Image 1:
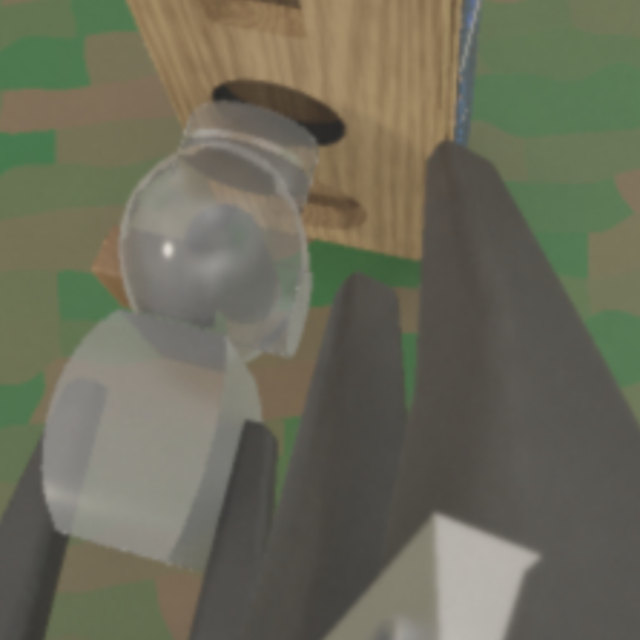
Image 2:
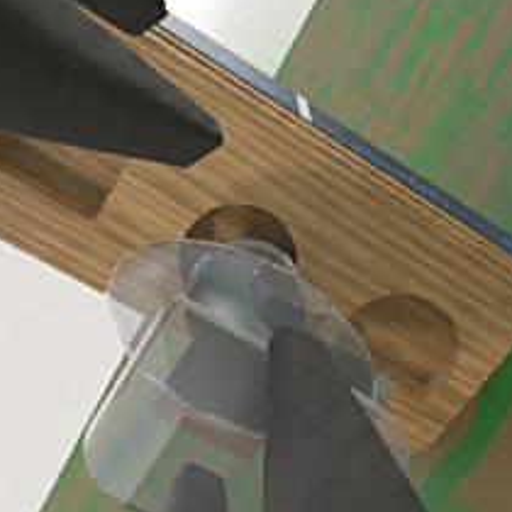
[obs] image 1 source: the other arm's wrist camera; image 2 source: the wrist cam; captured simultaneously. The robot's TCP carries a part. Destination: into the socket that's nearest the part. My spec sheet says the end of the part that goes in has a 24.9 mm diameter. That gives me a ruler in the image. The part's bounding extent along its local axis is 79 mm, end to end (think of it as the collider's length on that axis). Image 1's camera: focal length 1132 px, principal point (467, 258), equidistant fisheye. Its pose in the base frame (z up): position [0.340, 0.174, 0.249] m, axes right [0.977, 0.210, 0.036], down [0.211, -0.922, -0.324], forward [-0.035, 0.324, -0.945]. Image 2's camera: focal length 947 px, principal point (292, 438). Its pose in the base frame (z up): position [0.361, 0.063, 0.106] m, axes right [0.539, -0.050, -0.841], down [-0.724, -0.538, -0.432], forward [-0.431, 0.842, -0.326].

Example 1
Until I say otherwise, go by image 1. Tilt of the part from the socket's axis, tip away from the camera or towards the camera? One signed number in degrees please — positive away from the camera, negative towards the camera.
0.0

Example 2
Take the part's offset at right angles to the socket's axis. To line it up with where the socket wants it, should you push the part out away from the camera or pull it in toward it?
Pull in

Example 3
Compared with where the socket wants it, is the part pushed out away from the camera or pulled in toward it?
Pushed out
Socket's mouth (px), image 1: (278, 114)
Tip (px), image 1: (255, 132)
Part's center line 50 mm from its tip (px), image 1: (178, 392)
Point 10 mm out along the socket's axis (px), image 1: (263, 164)
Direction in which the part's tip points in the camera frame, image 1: [0.21, -0.92, 0.32]
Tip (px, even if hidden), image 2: (245, 291)
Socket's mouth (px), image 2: (238, 261)
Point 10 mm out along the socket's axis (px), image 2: (238, 280)
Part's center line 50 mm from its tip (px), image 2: (247, 409)
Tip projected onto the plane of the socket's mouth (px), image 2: (245, 286)
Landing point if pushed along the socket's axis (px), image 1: (259, 120)
